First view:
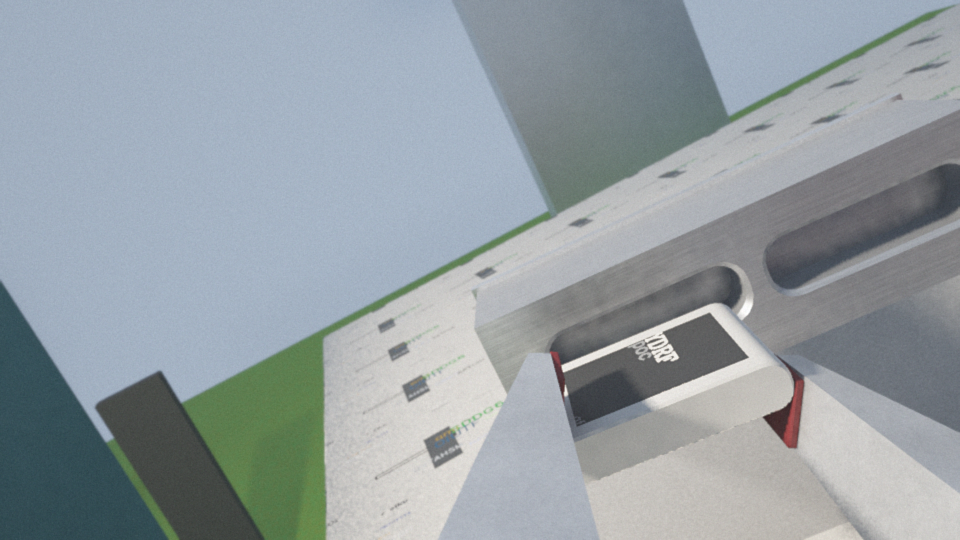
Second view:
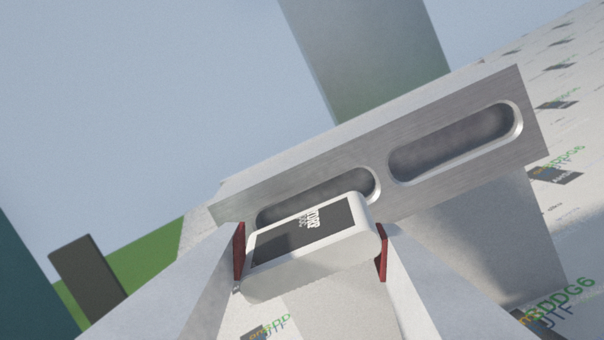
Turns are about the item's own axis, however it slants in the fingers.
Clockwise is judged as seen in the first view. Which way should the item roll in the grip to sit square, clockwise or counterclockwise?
Clockwise
